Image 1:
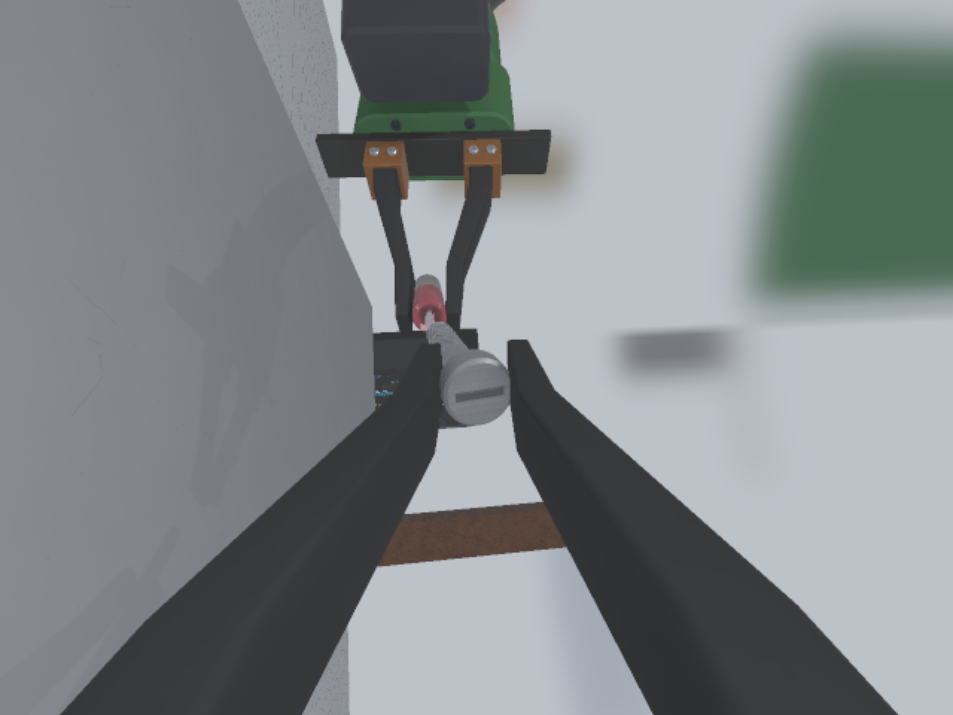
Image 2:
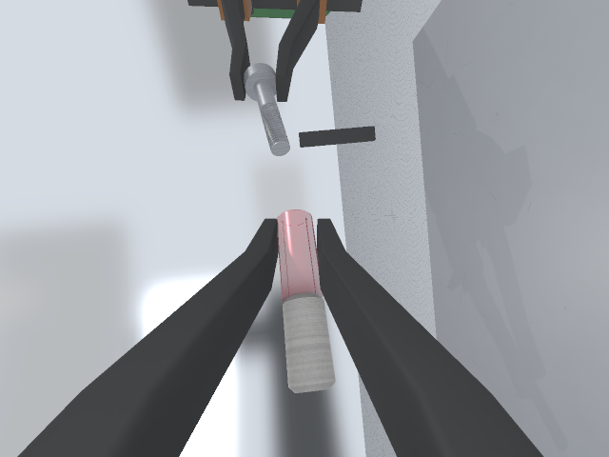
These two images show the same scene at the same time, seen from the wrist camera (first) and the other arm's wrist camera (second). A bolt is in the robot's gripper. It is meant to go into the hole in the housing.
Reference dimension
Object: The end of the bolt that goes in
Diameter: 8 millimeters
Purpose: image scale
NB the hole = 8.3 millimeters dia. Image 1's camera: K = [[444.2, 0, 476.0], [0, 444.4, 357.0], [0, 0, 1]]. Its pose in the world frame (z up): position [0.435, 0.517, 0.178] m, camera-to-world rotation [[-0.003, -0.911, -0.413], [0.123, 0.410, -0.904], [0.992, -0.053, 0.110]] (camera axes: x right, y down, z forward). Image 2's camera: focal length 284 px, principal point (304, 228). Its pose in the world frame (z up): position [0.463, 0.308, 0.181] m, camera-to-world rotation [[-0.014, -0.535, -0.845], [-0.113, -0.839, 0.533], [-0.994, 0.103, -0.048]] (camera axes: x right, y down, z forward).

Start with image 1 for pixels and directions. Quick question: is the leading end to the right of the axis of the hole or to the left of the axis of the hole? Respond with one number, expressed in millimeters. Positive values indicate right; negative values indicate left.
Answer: 3

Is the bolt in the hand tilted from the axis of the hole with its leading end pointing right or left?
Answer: Left

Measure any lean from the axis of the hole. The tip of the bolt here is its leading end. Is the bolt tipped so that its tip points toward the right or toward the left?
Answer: Its tip points toward the left.

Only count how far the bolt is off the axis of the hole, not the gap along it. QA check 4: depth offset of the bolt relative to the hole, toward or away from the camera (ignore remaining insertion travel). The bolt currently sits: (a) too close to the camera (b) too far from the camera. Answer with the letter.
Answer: a

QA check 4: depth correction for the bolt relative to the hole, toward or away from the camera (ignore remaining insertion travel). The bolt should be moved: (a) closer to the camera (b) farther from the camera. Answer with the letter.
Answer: b
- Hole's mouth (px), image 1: (429, 316)
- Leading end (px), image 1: (439, 333)
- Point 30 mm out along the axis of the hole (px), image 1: (431, 343)
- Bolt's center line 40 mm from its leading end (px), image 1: (474, 385)
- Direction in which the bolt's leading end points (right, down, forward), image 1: [-0.26, -0.32, 0.91]
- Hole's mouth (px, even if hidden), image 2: (294, 218)
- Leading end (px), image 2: (280, 149)
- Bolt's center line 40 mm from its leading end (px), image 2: (261, 84)
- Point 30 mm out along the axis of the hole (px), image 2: (287, 154)
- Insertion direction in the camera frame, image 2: [0.11, 0.87, -0.48]
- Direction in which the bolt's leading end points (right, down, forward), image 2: [0.25, 0.86, -0.45]
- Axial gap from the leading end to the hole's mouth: 30 mm
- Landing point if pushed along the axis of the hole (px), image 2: (286, 214)
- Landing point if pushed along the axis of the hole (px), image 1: (436, 308)

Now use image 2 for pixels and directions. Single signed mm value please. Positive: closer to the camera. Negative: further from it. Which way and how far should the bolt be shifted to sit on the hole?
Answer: -3

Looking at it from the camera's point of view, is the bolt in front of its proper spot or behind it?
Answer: front
